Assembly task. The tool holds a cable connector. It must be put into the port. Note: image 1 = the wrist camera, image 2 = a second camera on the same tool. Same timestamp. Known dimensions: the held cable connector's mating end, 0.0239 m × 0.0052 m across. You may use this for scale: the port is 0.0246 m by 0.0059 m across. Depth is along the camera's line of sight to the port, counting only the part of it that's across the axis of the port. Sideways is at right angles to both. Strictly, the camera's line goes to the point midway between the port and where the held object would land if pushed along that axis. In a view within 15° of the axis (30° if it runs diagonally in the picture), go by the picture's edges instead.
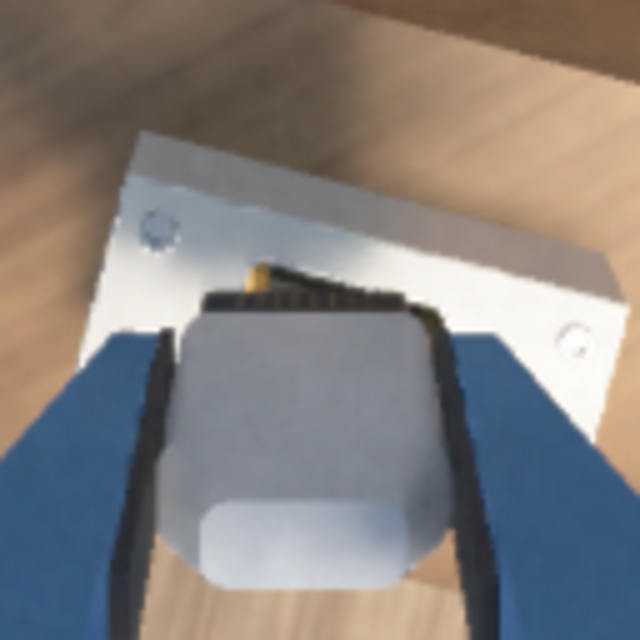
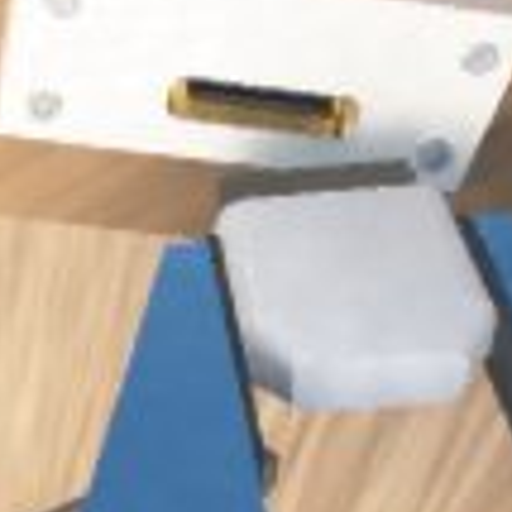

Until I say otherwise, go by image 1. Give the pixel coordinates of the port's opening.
(344, 308)

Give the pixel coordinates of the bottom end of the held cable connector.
(304, 312)

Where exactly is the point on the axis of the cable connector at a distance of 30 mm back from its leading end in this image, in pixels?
(304, 495)

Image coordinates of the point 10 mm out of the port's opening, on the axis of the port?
(347, 355)

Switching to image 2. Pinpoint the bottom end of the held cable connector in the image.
(313, 182)

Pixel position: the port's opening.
(262, 108)

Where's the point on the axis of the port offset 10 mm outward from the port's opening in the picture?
(275, 150)

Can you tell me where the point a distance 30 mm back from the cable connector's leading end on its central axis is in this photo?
(365, 342)

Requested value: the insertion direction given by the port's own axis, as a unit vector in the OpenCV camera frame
[0.01, -0.66, 0.75]

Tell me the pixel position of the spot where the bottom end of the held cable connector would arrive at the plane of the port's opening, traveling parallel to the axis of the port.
(298, 138)

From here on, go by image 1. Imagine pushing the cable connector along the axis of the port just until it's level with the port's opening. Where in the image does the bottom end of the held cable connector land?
(305, 266)

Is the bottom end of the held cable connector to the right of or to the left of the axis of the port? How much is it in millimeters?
Left, 5 mm

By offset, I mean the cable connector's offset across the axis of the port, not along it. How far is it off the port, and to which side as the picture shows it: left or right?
5 mm to the left

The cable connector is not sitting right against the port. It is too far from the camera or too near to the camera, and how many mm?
Too near to the camera, by 5 mm.

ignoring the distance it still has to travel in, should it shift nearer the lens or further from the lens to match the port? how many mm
further from the lens, 5 mm

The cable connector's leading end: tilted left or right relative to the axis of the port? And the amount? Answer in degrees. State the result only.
0.0 degrees

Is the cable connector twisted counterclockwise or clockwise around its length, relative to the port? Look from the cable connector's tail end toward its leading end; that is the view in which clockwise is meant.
Counterclockwise
